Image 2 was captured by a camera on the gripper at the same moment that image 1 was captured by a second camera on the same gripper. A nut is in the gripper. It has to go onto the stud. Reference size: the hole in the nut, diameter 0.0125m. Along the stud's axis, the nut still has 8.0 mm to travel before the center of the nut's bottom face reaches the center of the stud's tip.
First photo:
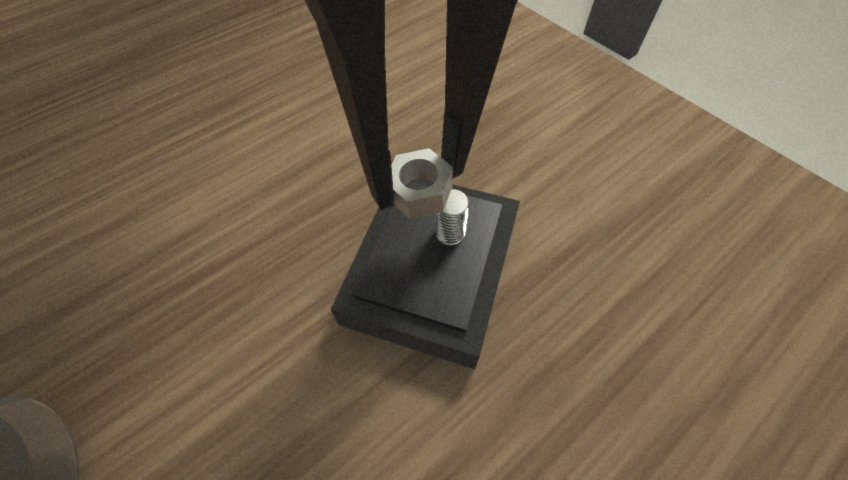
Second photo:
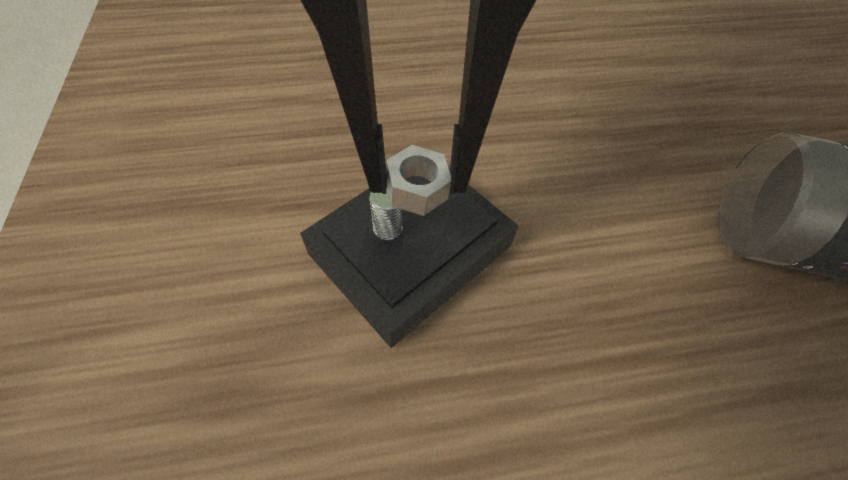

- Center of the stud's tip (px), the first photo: (452, 201)
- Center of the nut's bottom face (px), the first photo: (420, 193)
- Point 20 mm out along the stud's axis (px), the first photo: (455, 163)
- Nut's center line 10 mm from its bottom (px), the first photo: (418, 174)
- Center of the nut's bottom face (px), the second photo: (416, 189)
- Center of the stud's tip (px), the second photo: (385, 195)
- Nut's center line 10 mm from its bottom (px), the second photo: (419, 170)
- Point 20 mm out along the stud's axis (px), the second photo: (383, 156)
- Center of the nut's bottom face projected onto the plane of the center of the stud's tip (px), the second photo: (415, 204)
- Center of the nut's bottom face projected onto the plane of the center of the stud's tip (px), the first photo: (421, 206)

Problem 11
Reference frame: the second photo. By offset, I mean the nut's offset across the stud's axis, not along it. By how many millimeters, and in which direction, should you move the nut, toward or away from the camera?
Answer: 3.9 mm away from the camera

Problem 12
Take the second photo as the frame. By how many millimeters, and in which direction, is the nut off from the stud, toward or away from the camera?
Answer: 3.9 mm toward the camera

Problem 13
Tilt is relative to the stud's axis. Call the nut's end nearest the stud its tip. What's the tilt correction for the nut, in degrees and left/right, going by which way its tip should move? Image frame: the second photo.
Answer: 3° right

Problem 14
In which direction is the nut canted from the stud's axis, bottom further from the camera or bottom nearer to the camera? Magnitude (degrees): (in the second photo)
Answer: 0 degrees

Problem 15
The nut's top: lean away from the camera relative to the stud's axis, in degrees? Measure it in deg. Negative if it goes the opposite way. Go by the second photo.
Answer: 0
